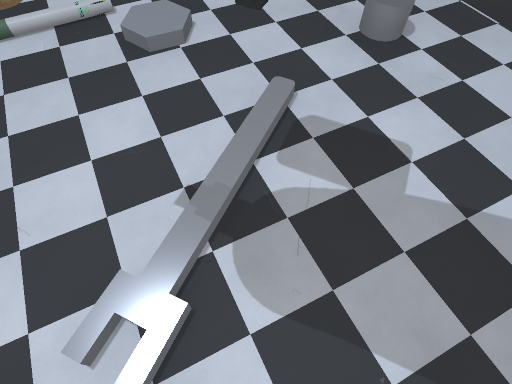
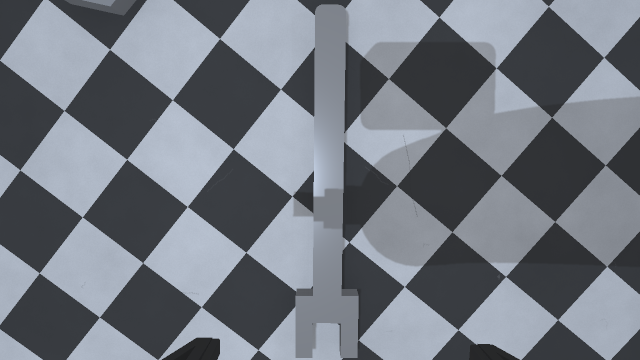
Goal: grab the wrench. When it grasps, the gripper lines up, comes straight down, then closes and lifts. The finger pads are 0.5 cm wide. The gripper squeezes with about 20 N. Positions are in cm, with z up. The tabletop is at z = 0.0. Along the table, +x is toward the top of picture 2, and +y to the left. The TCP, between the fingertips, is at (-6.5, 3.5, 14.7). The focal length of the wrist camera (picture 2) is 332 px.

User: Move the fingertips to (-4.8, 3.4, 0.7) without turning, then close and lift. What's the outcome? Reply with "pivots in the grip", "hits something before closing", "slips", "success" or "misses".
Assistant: success

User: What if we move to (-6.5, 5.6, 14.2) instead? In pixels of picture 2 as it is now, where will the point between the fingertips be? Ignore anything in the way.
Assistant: (270, 338)

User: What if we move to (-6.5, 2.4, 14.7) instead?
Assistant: (383, 348)

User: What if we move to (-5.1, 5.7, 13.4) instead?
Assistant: (270, 282)

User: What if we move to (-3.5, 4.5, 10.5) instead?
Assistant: (311, 215)
